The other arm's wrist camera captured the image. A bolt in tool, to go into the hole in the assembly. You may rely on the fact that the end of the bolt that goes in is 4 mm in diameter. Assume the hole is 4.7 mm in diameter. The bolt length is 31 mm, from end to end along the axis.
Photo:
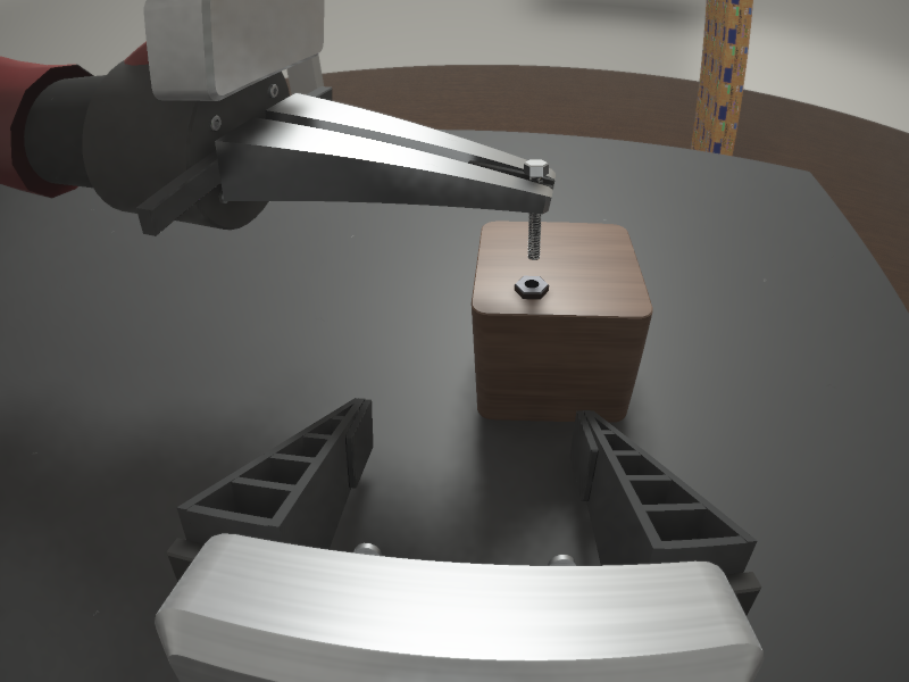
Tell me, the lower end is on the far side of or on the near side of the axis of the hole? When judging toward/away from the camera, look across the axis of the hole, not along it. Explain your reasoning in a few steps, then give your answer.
Lower end at (533, 257), hole at (531, 283)
Gap along the axis ≈ 7.6 mm
Pushed straight in, it lands at (533, 277)
Its miss has a component of 6.3 px to the far side
Scale that way ≈ 1.8 px/mm
Offset = 6.3 / 1.8 = 3.5 mm
Final answer: Far side

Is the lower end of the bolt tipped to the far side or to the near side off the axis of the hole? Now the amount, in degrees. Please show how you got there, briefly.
If it were straight, the bolt would be seen about 58° from end-on
It's seen about 61° from end-on
Its back end leans 61 - 58 = 3° to the far side, so its lower end points to the near side
Final answer: Near side, 3°

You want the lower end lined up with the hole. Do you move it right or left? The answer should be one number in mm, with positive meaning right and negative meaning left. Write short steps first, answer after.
Lower end at (533, 257), hole at (531, 283)
Gap along the axis ≈ 7.6 mm
Pushed straight in, it lands at (533, 277)
Its miss has a component of 1.2 px right
Scale that way ≈ 3.12 px/mm
Offset = 1.2 / 3.12 = 0.4 mm
Final answer: -0.4
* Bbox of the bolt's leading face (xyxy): [527, 254, 539, 260]
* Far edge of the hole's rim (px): (531, 279)
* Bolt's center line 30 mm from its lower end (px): (536, 166)
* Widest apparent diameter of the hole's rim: 15 px
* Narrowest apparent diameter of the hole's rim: 9 px
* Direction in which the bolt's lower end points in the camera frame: [0.05, 0.78, 0.62]
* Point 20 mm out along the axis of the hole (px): (533, 228)
